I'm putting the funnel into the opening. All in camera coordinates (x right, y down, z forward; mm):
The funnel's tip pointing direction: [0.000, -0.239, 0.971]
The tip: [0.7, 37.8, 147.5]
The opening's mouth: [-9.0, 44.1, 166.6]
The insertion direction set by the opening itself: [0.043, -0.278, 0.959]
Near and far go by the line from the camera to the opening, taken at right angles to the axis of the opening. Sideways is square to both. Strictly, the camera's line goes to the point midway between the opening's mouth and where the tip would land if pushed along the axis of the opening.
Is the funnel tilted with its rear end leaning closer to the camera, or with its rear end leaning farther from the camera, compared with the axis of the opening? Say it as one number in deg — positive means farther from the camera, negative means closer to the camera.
-3

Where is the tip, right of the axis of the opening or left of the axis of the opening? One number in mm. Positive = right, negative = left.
+9

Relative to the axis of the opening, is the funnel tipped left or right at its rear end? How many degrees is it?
2 deg right

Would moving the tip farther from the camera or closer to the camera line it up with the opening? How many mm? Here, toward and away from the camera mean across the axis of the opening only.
13 mm farther
